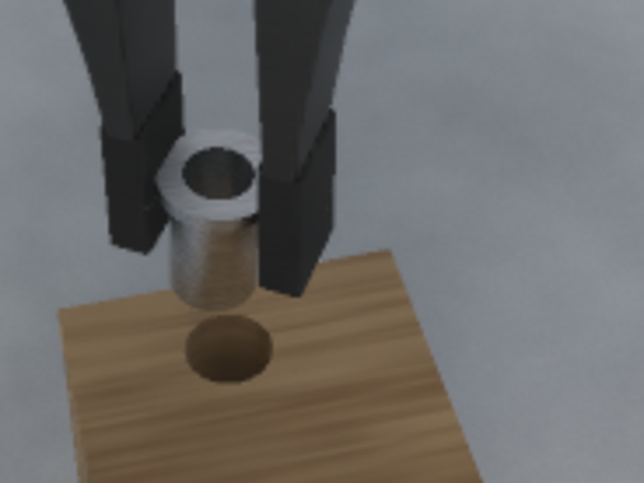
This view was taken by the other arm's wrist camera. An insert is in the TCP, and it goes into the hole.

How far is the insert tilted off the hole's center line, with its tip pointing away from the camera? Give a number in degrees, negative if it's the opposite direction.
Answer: +1
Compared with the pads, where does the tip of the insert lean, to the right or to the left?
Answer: Left
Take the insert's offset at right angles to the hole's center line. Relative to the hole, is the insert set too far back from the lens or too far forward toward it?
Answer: Too far back from the lens, 3 mm.
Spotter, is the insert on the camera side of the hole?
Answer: No
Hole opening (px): (228, 348)
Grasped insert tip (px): (213, 276)
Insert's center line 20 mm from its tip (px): (218, 174)
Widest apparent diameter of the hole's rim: 88 px
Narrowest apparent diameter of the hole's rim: 69 px
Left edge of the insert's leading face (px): (169, 276)
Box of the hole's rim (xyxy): [184, 314, 272, 383]
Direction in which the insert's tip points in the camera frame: [-0.03, 0.76, 0.65]
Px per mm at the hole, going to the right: 7.1
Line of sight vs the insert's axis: 41°
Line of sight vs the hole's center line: 40°
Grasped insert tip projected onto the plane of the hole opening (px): (215, 334)
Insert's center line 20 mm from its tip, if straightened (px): (209, 172)
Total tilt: 4°
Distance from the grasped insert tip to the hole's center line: 0.003 m
